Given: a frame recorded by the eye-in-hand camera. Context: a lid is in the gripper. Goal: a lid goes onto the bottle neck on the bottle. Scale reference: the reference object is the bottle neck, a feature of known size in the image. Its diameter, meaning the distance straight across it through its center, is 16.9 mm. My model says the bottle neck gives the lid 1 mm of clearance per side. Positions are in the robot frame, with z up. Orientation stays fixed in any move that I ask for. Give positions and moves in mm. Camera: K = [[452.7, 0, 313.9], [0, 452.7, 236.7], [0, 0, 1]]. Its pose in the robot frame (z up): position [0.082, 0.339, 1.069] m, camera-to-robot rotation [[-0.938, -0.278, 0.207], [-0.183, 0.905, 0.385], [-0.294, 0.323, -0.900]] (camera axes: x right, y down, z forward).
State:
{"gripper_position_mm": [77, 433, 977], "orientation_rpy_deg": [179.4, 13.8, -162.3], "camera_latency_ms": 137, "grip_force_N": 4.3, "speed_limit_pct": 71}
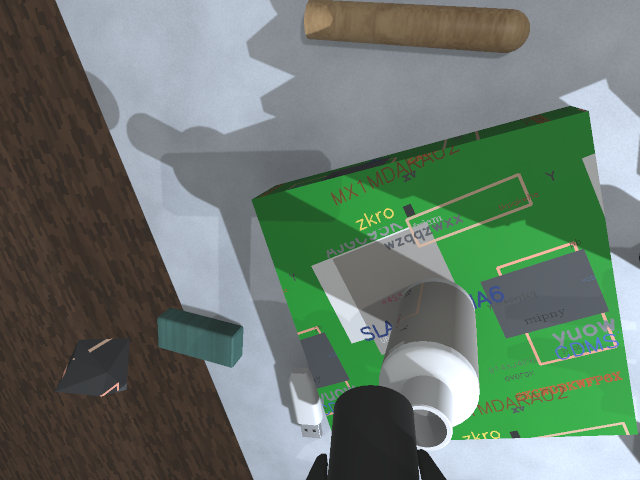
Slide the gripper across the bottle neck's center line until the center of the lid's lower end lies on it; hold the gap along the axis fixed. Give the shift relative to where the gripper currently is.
[-16, 5, 0]
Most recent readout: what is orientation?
[179.4, 13.8, -162.3]
